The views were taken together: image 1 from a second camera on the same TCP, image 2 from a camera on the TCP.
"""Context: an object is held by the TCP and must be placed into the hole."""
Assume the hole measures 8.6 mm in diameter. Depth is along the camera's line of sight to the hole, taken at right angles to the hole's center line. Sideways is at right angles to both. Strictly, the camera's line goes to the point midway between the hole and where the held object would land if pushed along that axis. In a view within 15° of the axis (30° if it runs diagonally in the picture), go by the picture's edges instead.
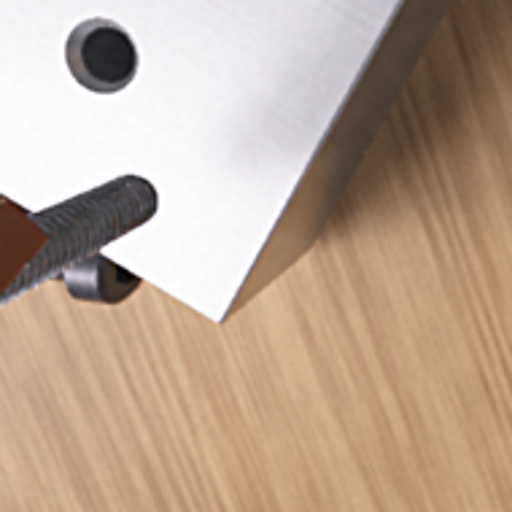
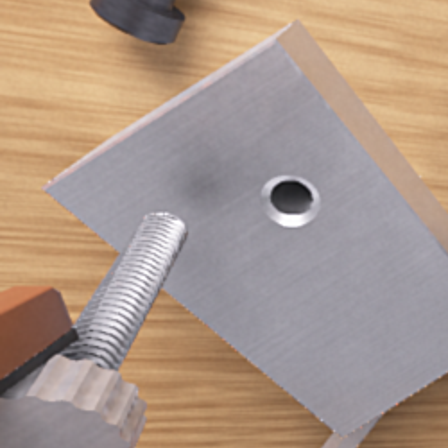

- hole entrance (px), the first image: (101, 56)
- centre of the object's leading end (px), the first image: (133, 199)
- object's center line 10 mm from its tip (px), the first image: (92, 220)
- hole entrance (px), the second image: (290, 201)
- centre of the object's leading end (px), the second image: (164, 229)
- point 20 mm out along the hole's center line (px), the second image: (274, 242)
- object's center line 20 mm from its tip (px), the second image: (126, 294)
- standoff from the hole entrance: 10.0 mm
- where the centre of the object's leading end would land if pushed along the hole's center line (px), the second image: (180, 208)
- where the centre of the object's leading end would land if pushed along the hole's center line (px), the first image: (175, 179)
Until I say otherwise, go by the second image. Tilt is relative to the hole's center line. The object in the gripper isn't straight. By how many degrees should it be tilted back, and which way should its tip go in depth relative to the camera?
6°, tip away from the camera
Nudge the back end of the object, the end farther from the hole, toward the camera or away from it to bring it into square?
Toward the camera
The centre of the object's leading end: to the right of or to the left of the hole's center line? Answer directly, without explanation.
left
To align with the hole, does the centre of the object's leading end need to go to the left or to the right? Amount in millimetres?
17.1 mm right
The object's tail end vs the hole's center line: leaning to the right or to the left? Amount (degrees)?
3° right
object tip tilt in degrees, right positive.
-3
